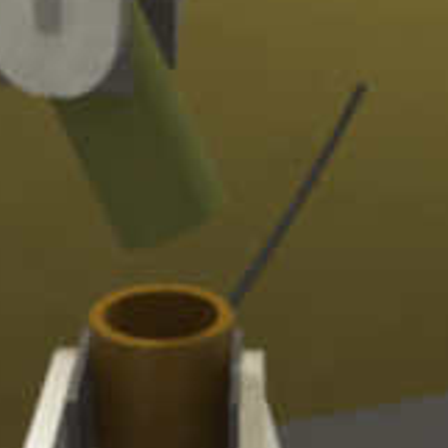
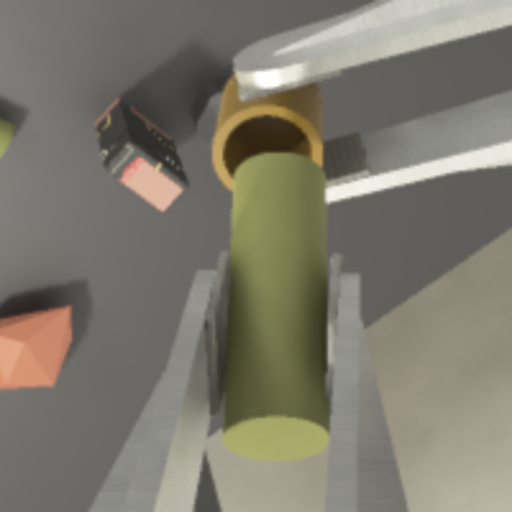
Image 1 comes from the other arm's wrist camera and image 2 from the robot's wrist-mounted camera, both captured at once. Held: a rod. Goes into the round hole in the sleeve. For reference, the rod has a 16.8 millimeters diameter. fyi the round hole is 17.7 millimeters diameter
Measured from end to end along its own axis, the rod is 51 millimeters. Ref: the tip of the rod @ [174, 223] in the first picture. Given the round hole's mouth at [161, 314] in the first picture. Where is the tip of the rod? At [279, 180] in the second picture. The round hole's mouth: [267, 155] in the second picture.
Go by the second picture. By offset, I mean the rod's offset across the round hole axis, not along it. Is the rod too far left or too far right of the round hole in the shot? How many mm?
Right, 2.6 mm
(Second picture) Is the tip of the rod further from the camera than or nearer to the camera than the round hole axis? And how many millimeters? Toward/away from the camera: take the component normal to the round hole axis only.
Nearer, 3.5 mm
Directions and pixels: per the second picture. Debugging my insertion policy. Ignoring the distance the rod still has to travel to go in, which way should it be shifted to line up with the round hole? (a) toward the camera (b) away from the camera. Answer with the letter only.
b
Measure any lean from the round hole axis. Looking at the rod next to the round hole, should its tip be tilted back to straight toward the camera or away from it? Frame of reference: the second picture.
Its tip should be tilted back away from the camera.
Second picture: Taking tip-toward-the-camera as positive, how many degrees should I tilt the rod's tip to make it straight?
-25 degrees
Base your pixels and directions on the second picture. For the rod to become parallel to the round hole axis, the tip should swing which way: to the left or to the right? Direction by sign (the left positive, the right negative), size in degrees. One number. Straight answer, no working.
-3
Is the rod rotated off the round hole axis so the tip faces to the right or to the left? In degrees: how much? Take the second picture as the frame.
Left, 3 degrees
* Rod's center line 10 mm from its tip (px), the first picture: [144, 161]
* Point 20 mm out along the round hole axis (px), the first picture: [158, 190]
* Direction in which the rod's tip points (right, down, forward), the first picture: [0.40, 0.87, 0.28]
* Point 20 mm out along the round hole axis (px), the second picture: [263, 205]
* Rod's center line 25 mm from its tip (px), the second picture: [278, 297]
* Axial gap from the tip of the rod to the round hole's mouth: 16.3 mm
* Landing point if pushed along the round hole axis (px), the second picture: [282, 140]
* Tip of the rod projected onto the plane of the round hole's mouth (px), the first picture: [175, 325]
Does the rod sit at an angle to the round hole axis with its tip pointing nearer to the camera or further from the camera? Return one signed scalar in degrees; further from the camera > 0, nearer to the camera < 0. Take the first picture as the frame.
-8
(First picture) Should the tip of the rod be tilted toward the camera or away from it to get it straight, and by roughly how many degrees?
Away from the camera, 8°
